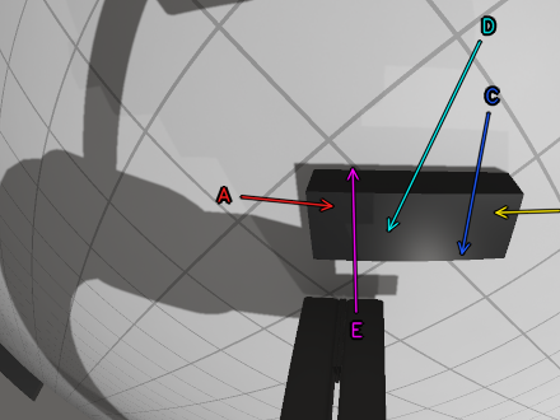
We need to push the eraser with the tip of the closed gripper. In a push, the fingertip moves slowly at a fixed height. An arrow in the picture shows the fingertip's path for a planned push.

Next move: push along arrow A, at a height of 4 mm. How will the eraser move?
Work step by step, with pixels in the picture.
The push goes from [241, 196] to [331, 206].
In the picture, it goes mostly right.
The center of mass is at [413, 216].
The push's line passes through the center of mass.
Pushing right, through the center of mass, slides it with almost no turn.
Answer: It slides along with almost no turn.
